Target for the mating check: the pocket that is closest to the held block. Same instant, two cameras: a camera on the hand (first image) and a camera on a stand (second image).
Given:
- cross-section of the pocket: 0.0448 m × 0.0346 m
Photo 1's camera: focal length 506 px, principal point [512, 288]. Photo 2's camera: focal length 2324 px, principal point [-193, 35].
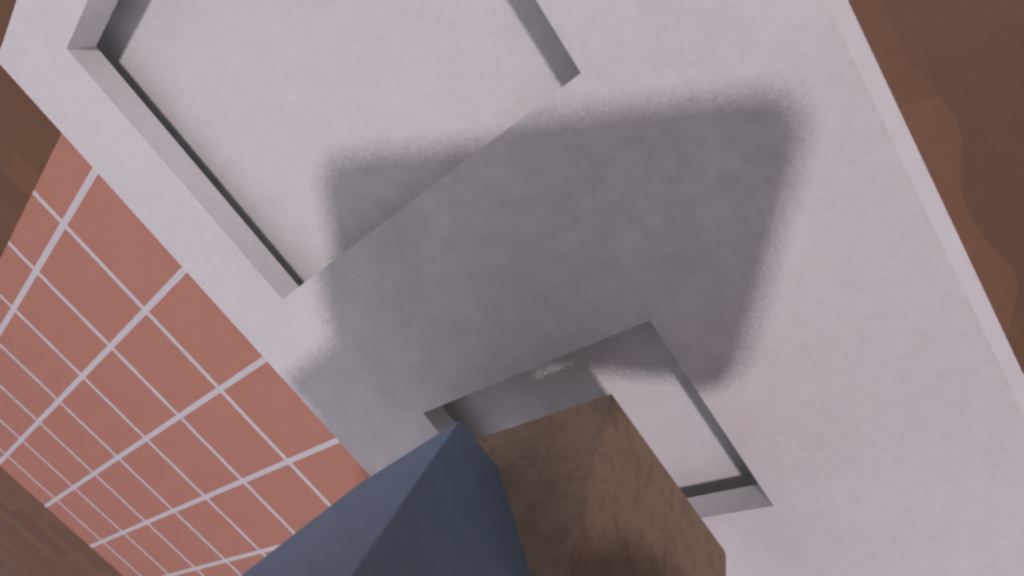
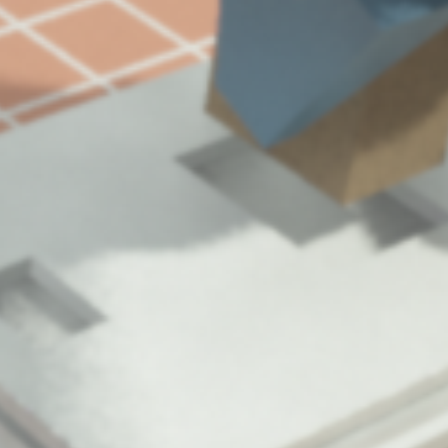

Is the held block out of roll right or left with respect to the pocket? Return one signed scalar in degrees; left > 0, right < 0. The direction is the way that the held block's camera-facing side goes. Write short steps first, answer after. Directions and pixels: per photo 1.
Across its leading end, its midline runs from [494, 432] to [602, 566]
Matched to the pocket, that would run from [494, 432] to [602, 566]
So it's rolled about 0°
Final answer: 0
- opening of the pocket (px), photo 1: [580, 454]
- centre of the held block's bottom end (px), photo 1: [550, 502]
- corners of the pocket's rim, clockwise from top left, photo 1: [422, 413], [650, 320], [773, 506], [533, 546]
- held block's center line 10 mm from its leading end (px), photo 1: [529, 566]
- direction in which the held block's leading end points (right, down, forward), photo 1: [0.33, -0.47, 0.82]
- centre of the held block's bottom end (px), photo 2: [322, 137]
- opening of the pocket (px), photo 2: [312, 187]
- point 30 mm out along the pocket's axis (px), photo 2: [338, 58]
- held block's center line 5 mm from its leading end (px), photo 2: [326, 116]
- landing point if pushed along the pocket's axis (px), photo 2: [313, 181]
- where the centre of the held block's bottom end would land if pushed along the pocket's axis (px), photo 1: [567, 449]
